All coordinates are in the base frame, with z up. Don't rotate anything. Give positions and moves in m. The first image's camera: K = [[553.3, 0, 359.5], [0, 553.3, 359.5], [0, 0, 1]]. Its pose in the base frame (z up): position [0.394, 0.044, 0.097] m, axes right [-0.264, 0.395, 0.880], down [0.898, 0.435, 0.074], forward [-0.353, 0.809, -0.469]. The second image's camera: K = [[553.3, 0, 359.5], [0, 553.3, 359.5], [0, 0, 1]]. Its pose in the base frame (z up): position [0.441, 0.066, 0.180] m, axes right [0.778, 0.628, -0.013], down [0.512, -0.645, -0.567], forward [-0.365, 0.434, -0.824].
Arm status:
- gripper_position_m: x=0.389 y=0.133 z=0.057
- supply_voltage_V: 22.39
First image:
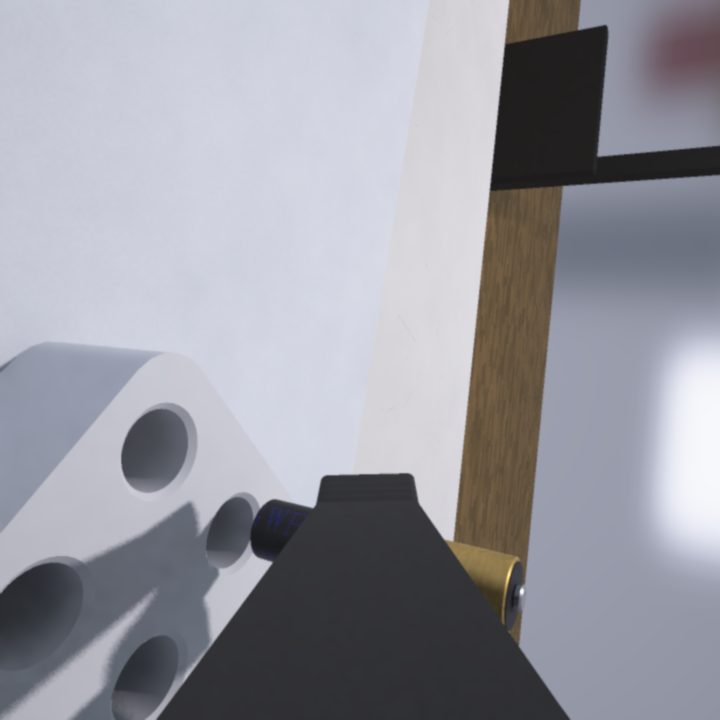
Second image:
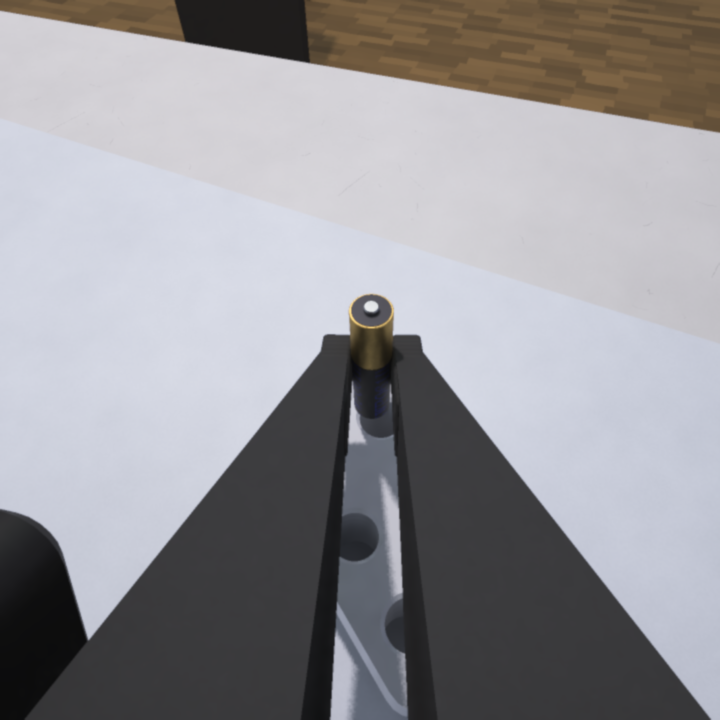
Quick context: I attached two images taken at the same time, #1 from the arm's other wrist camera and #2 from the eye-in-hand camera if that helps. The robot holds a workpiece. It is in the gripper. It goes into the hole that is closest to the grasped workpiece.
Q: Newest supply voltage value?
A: 22.39 V
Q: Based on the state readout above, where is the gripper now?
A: x=0.389 y=0.133 z=0.057
